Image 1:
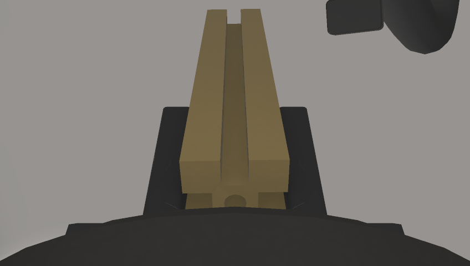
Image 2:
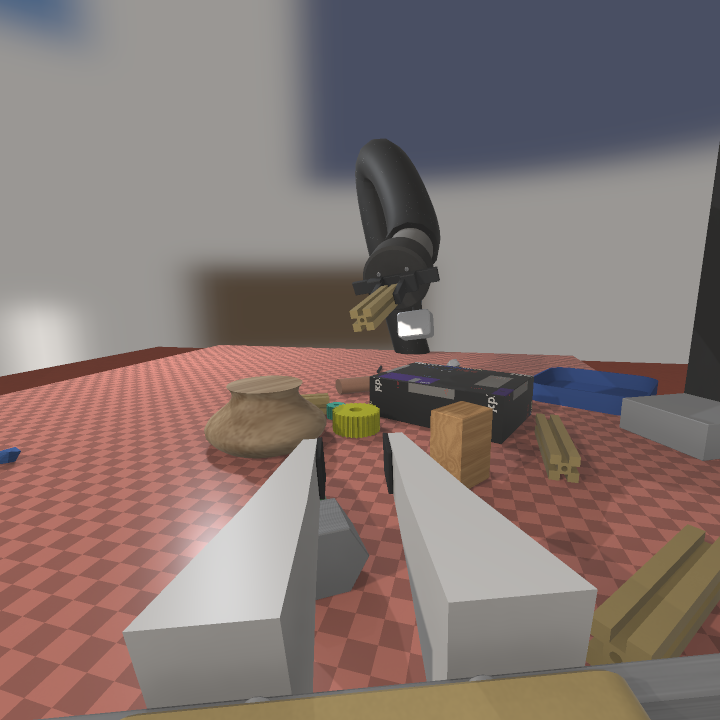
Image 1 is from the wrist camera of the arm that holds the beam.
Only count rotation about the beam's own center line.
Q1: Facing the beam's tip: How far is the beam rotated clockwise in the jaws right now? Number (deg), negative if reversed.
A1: 1
